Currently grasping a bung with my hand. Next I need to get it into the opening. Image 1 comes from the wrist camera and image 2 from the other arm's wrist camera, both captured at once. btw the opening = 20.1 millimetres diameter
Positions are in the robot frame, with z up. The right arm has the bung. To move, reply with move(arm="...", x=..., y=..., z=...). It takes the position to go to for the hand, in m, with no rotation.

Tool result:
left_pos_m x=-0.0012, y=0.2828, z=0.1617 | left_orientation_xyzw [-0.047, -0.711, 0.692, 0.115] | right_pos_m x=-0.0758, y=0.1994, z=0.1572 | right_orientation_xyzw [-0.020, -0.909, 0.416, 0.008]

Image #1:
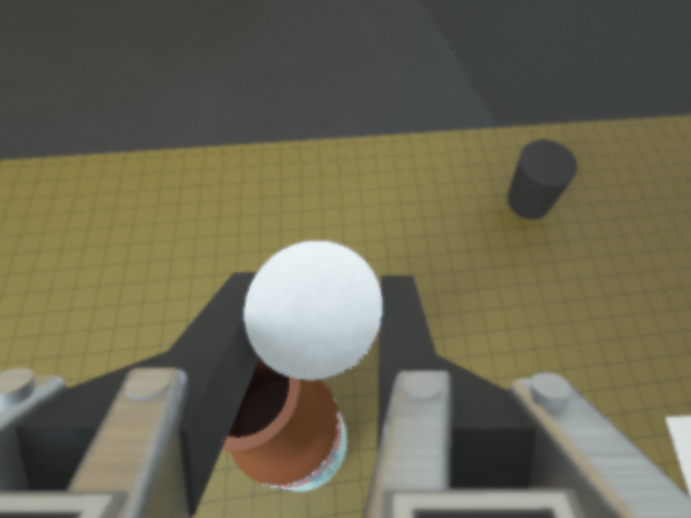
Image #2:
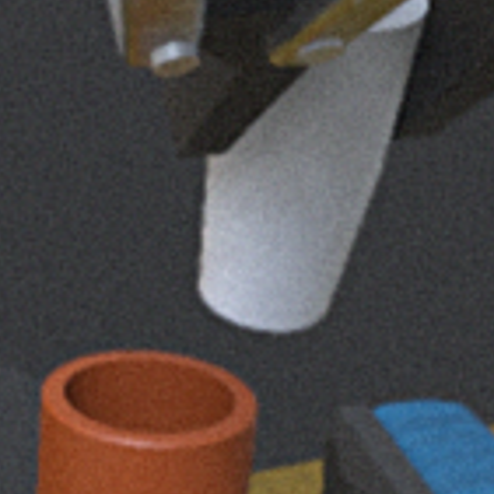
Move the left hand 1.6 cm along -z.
move(arm="left", x=-0.0012, y=0.2828, z=0.1457)
